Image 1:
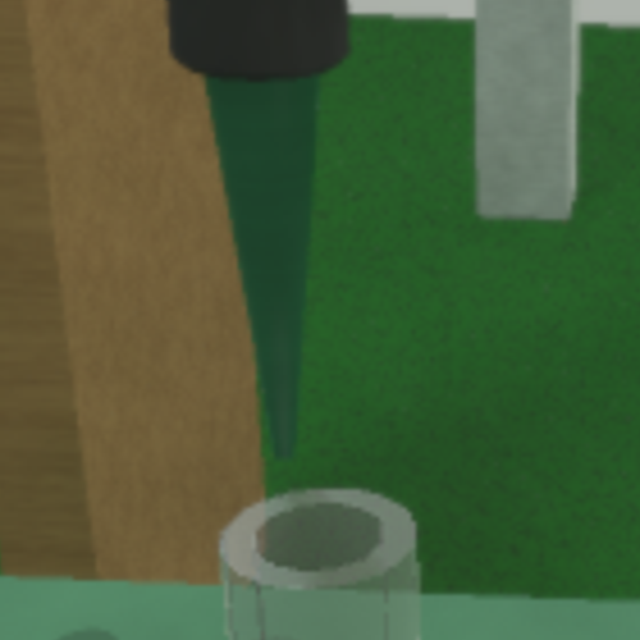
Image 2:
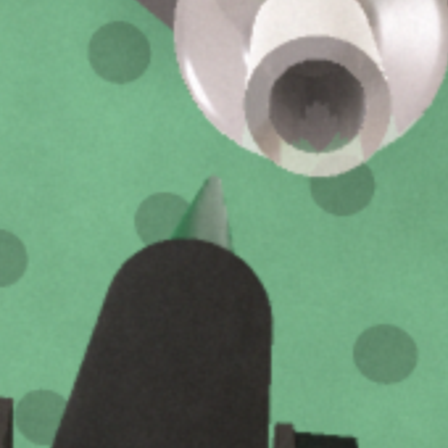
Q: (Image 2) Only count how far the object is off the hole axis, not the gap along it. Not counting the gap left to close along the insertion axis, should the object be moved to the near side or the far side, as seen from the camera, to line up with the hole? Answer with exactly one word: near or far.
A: near

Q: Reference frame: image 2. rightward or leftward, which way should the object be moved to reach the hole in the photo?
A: rightward

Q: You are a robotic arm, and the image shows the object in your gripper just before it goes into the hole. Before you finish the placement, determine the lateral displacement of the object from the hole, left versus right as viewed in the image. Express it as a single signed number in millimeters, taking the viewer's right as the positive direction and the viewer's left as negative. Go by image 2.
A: -12.8 mm

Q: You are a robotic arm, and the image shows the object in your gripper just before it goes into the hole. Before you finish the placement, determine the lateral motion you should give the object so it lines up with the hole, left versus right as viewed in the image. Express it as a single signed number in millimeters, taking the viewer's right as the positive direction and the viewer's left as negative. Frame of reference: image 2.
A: +12.8 mm
